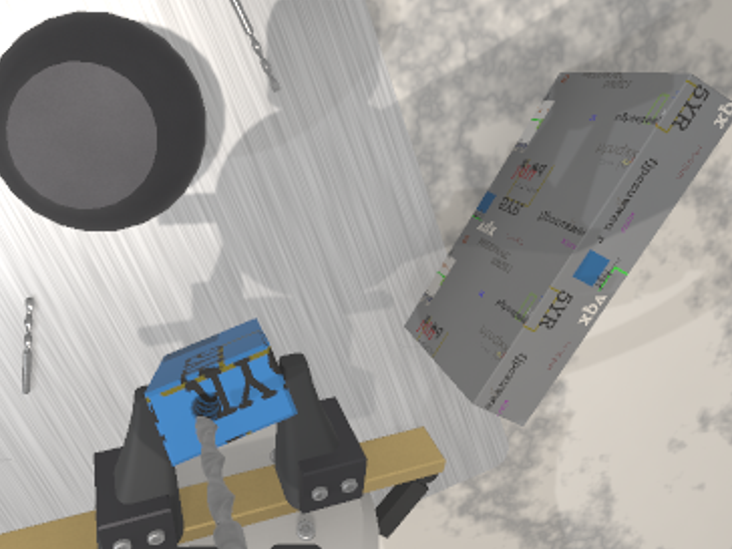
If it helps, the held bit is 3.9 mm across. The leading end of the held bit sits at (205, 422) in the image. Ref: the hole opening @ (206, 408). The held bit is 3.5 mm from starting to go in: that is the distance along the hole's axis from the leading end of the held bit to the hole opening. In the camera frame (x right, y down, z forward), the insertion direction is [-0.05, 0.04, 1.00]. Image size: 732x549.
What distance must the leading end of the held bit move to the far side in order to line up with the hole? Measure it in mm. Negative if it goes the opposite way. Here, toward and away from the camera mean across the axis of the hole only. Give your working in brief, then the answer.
Leading end at (205, 422), hole at (206, 408)
Gap along the axis ≈ 3.5 mm
Pushed straight in, it lands at (206, 416)
Its miss has a component of 8.2 px to the far side
Scale that way ≈ 5.48 px/mm
Offset = 8.2 / 5.48 = 1.5 mm
Final answer: -1.5
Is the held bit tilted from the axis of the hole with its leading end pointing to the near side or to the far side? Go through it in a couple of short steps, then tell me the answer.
If it were straight, the held bit would be seen about 17° from end-on
It's seen about 29° from end-on
Its tail end leans 29 - 17 = 12° to the far side, so its leading end points to the near side
Final answer: near side
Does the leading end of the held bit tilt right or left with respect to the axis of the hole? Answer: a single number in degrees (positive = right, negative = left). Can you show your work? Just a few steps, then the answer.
Leading end at (205, 422)
30 mm back along its center line: (229, 538)
If it were straight, that would be at (199, 494)
The difference has a component of 33.2 px right
At about 7.88 px/mm, that's 33.2 / 7.88 = 4.2 mm
Its tail end leans asin(4.2 / 30) = 8° that way, so its leading end points left
Final answer: -8
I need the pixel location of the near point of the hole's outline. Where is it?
(208, 393)
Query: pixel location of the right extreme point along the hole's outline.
(221, 409)
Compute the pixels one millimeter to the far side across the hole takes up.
5.5
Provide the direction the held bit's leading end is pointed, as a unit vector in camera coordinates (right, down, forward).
[-0.17, -0.16, 0.97]
